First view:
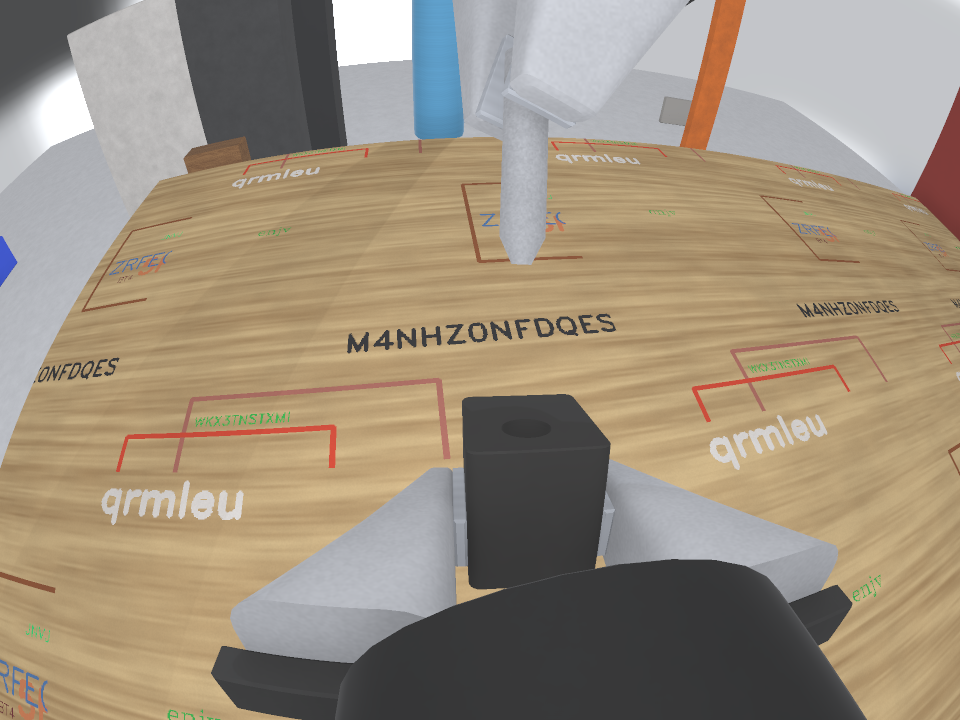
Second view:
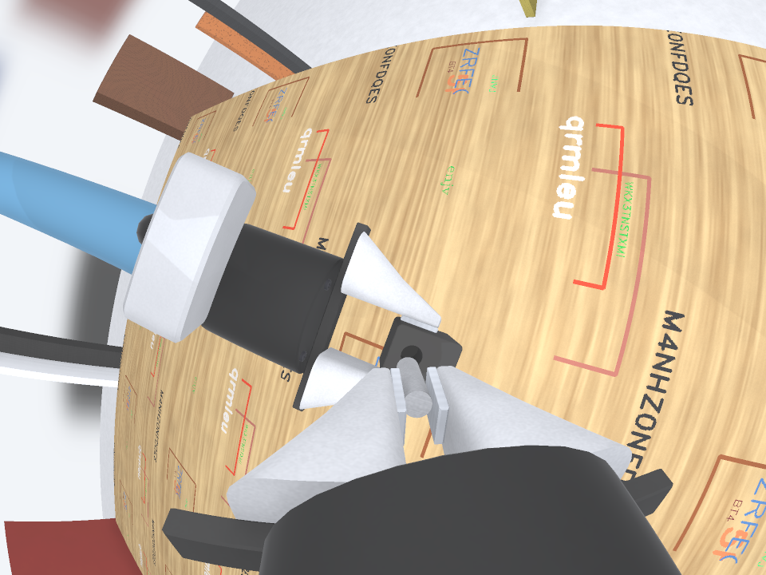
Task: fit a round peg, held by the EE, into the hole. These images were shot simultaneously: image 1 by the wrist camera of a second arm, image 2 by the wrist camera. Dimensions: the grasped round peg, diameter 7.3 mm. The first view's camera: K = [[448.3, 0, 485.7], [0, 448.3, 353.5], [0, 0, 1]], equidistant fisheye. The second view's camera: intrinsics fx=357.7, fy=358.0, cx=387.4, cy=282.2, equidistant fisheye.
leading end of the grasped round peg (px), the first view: (521, 264)
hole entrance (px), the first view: (526, 427)
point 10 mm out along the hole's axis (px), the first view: (527, 376)
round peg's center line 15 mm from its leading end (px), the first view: (524, 171)
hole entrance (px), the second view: (411, 356)
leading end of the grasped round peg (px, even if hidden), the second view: (406, 364)
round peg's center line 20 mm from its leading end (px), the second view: (411, 383)
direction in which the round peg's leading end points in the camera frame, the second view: [-0.02, -0.06, 1.00]
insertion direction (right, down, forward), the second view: [-0.03, -0.02, 1.00]
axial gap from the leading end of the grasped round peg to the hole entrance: 29.9 mm
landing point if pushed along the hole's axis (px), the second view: (400, 347)
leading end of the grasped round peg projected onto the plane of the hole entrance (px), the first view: (519, 440)
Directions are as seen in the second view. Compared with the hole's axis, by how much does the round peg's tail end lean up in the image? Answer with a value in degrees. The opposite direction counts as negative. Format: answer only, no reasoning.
-2
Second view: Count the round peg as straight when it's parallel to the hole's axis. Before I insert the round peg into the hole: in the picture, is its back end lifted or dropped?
Dropped
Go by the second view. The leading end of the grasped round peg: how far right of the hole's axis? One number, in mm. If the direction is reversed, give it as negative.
-4.6
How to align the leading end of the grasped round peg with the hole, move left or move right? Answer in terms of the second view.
right
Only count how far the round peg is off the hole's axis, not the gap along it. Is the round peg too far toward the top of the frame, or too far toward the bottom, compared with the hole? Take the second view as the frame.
Too far toward the top
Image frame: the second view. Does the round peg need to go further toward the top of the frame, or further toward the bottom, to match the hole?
Further toward the bottom
